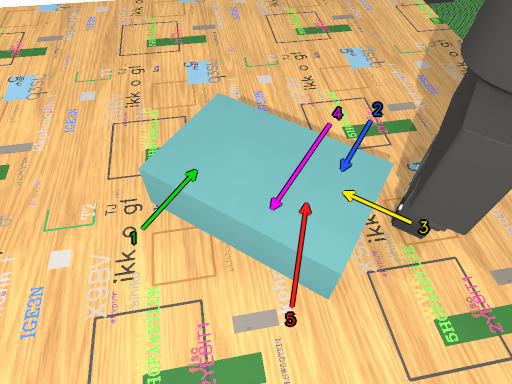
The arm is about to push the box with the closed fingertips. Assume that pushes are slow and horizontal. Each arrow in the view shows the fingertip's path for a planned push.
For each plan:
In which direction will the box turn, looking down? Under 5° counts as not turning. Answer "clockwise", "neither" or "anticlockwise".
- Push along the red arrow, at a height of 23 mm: anticlockwise
